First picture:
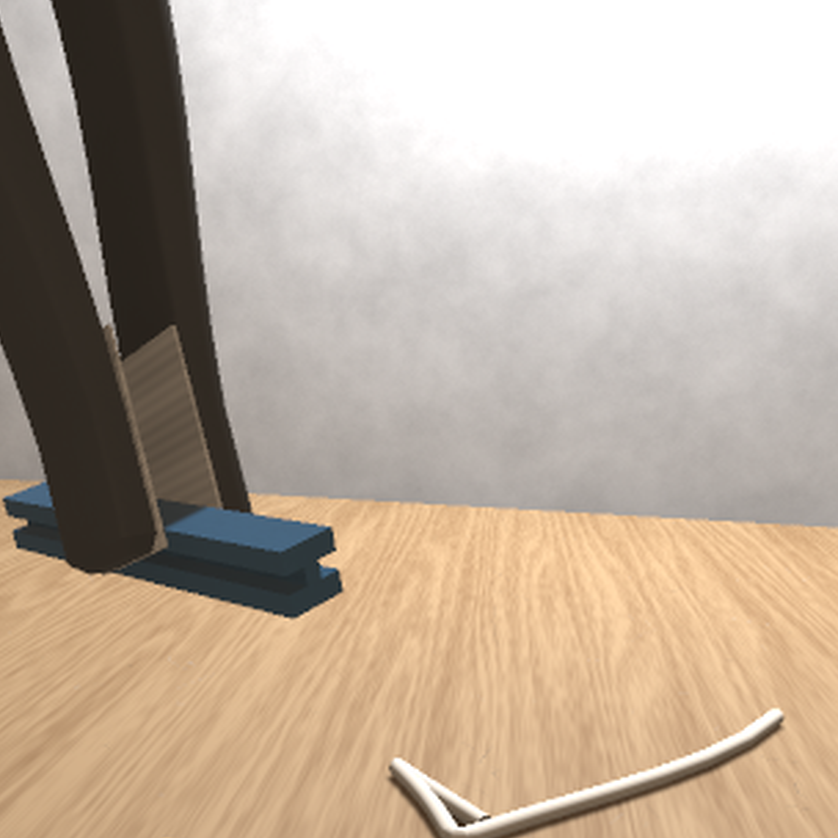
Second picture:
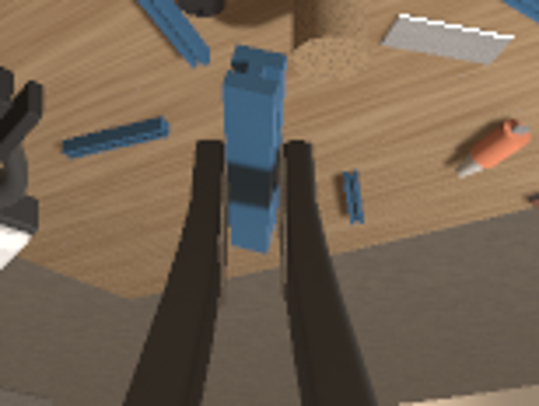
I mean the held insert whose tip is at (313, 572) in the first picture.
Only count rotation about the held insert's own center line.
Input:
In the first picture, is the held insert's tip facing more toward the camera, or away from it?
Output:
Toward
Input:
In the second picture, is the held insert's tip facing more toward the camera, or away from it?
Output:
Away
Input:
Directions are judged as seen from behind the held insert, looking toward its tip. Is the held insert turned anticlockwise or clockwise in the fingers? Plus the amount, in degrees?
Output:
Clockwise, 14.3°
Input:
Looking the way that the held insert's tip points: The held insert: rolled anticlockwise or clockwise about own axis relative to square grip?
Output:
Clockwise
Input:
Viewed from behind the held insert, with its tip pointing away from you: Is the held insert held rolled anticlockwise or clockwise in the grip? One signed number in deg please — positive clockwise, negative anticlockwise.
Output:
14.3
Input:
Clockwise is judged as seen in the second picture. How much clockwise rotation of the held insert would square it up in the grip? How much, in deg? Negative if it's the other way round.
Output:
-14.3
